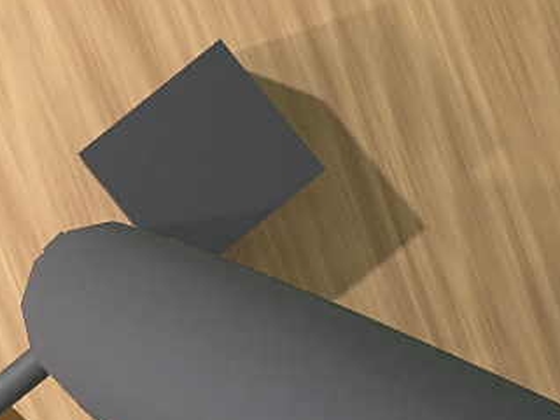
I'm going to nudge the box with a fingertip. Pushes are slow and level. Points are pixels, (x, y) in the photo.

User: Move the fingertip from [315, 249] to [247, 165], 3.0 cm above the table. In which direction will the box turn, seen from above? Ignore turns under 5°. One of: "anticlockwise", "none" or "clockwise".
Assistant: anticlockwise
